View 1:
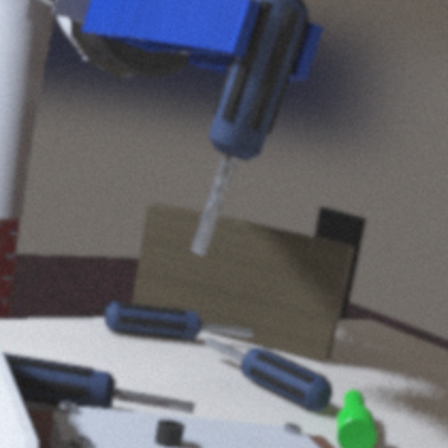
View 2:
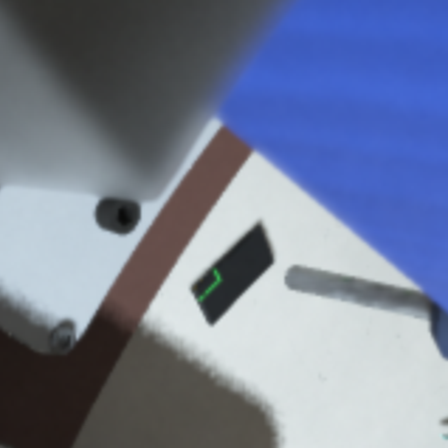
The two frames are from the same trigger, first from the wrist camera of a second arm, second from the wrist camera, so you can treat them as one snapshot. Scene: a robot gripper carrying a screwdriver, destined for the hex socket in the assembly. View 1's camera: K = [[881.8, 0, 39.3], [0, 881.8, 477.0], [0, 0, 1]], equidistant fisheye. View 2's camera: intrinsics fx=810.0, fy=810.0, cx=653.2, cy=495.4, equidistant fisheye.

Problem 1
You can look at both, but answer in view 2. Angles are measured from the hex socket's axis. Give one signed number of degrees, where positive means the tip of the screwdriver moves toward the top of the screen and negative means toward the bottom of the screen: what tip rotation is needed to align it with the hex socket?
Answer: 5

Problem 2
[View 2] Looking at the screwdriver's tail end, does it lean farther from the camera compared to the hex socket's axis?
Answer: Yes

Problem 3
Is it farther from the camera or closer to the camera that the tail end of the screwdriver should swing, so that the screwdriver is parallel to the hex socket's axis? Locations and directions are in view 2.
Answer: Closer

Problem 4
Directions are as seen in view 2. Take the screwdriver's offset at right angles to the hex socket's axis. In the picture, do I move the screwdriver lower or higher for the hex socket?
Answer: Move it higher in the picture.

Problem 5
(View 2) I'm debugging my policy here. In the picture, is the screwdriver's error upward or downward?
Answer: Downward

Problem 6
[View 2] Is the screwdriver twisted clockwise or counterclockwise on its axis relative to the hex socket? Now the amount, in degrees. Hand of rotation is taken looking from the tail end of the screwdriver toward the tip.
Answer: Hard to tell from this view: probably between 33 degrees clockwise and 9 degrees counterclockwise. I'd look again from closer, or from another side.
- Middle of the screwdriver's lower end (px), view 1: (197, 252)
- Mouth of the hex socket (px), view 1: (171, 423)
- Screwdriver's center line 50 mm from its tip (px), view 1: (250, 98)
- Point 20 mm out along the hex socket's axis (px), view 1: (182, 365)
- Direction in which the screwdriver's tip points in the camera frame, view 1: [-0.27, 0.84, 0.48]
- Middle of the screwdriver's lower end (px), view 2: (290, 276)
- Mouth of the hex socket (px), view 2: (125, 215)
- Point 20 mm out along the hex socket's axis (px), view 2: (175, 229)
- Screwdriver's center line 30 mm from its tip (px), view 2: (432, 307)
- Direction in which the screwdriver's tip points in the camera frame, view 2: [-0.96, -0.27, 0.07]
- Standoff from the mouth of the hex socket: 57 mm
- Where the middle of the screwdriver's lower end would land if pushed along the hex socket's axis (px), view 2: (124, 224)
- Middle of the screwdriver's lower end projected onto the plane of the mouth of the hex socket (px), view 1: (166, 424)
